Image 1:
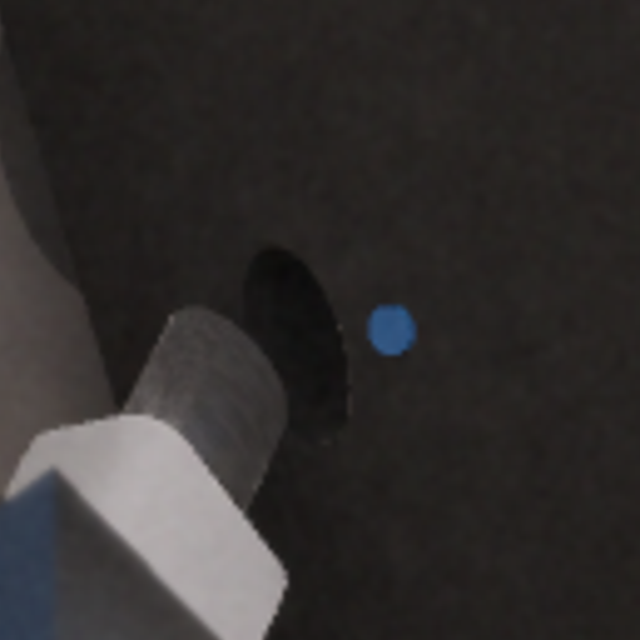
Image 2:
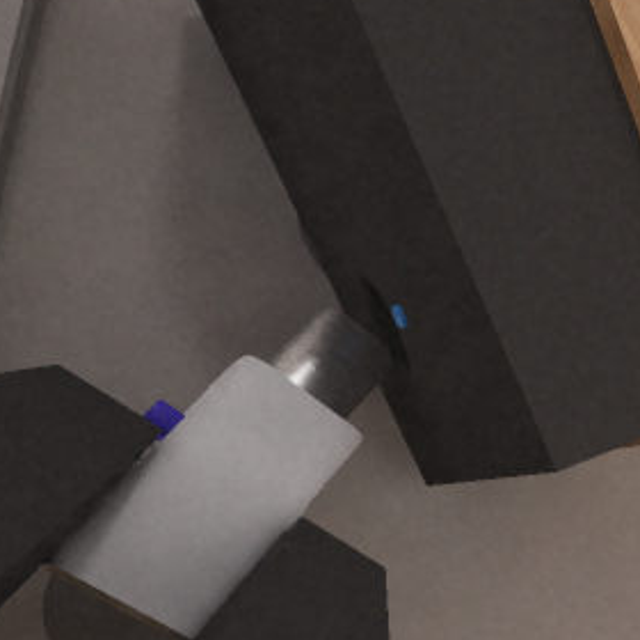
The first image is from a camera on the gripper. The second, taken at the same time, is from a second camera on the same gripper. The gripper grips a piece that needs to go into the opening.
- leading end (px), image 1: [230, 368]
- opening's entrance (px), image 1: [289, 350]
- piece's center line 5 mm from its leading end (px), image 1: [189, 455]
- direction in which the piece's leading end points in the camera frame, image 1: [0.38, -0.81, 0.45]
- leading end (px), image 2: [359, 334]
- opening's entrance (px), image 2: [385, 325]
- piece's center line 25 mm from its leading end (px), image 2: [162, 554]
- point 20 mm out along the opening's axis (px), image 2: [130, 395]
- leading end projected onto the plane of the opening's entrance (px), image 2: [381, 328]
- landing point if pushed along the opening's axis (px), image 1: [259, 356]
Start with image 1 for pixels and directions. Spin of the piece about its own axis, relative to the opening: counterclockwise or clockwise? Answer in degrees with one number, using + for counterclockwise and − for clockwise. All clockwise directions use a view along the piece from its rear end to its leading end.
-2
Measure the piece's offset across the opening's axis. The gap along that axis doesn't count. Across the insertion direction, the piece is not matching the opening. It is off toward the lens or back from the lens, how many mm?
Back from the lens, 1.7 mm.
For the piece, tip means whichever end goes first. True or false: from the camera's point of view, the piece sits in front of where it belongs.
False
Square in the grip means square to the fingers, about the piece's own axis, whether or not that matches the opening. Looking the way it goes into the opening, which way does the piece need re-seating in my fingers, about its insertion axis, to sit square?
Counterclockwise
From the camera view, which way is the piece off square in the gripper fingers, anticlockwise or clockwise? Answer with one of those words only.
clockwise
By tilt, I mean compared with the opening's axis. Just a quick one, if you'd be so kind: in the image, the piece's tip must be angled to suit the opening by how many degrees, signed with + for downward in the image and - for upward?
+31°
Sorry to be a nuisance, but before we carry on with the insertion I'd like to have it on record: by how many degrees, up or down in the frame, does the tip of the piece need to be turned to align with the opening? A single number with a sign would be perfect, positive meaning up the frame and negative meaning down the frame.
-31°
